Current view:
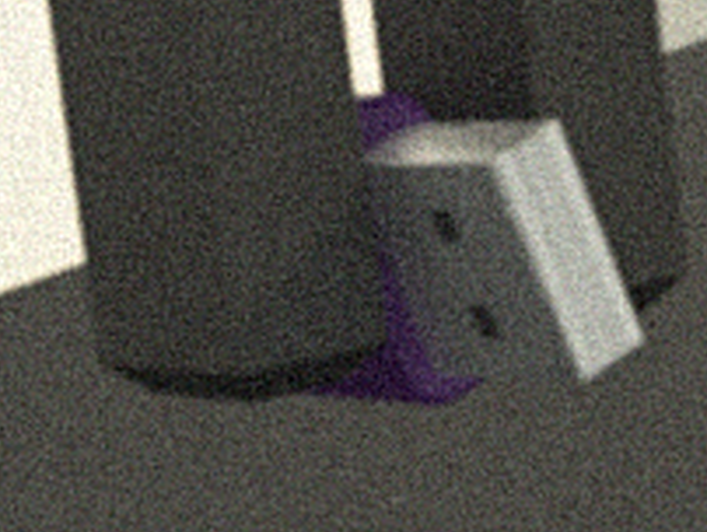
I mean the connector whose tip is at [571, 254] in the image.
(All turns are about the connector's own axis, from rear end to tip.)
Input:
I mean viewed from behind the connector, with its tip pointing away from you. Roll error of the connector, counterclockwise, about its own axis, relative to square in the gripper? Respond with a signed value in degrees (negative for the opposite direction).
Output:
-18
